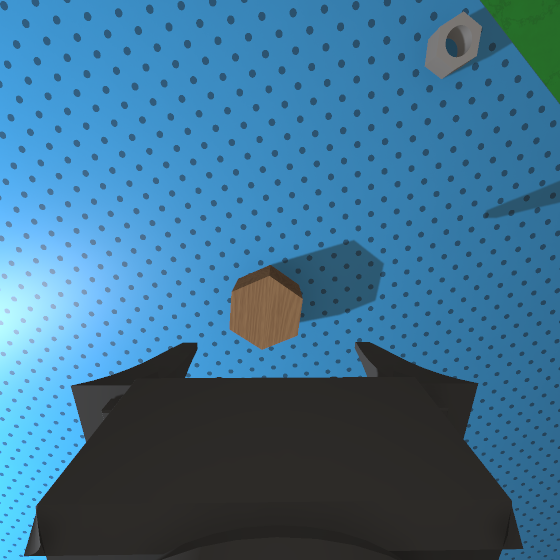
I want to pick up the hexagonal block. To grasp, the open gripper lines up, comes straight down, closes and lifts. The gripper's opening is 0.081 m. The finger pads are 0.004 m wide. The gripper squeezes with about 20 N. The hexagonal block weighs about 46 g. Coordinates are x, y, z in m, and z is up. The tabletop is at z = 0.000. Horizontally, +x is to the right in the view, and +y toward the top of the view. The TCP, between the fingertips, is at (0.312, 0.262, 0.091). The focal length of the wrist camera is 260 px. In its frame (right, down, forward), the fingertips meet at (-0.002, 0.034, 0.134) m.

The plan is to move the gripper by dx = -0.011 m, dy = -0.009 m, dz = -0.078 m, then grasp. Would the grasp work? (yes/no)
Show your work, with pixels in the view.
Open fingertips: (213, 304) and (312, 304)
Their height above the table: 0.012 m
Way in: clear.
The fingers overlap it by 0.021 m from their tips.
Width at the pads: 0.052 m
Once gripped, the pads press on it about 5° from head-on.
Weight: about 46 g
Center of mass: (266, 305), 0.001 m horizontally from the middle of where it's gripped
The pads can hold that.
Answer: yes
